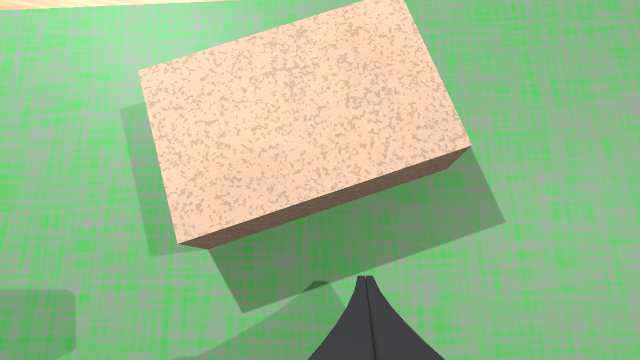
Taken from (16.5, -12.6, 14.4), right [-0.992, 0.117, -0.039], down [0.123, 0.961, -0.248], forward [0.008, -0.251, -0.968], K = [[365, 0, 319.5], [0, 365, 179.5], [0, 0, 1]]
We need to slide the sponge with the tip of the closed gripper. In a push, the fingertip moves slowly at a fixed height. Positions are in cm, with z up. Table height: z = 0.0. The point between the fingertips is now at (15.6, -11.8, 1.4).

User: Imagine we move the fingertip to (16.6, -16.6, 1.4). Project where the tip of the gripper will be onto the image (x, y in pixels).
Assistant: (317, 162)

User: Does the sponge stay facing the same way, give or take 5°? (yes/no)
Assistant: yes
